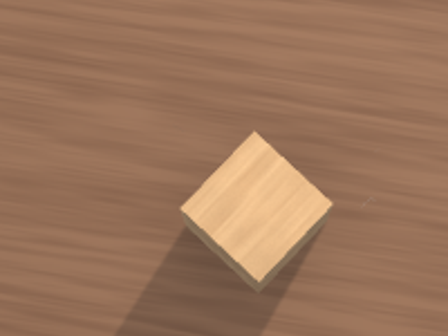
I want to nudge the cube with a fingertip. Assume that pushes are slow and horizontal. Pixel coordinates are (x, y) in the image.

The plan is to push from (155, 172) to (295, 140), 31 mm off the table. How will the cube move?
It slides, and turns clockwise by about 25° (seen from above).
